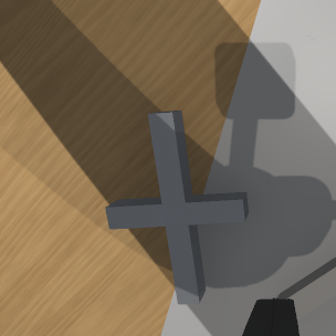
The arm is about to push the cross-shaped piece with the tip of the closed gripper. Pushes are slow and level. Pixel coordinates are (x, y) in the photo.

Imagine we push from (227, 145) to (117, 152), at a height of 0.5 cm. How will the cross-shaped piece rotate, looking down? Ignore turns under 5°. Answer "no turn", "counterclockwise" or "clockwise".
counterclockwise
